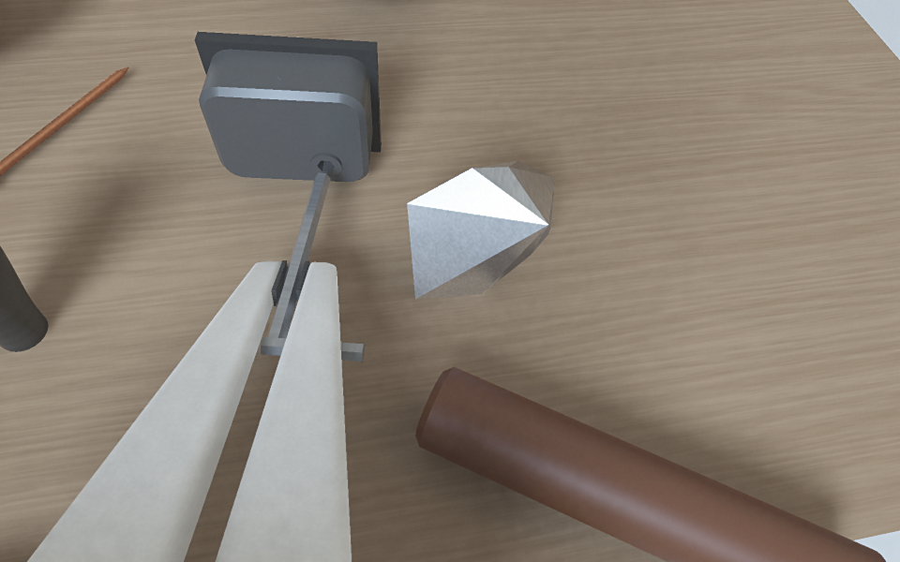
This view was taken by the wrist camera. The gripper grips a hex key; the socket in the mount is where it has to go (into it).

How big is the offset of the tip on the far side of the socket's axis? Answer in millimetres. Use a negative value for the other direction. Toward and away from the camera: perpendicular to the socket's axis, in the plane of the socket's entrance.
-2
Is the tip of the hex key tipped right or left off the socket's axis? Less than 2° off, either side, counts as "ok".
Right
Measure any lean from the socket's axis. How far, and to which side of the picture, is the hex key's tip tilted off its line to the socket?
5° to the right
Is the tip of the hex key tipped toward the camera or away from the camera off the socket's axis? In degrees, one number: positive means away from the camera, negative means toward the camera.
7
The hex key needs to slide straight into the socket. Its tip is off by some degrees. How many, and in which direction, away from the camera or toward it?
7 degrees, away from the camera.
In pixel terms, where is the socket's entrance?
[325, 166]
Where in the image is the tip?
[323, 177]
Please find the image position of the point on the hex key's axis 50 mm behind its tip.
[286, 301]
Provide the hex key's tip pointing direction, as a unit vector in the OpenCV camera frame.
[0.06, -0.77, 0.64]
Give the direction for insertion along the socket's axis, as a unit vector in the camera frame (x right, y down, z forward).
[0.00, -0.85, 0.53]
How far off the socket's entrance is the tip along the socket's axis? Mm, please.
7 mm
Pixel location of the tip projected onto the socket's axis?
[323, 181]
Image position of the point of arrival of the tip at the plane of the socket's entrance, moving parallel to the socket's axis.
[325, 162]
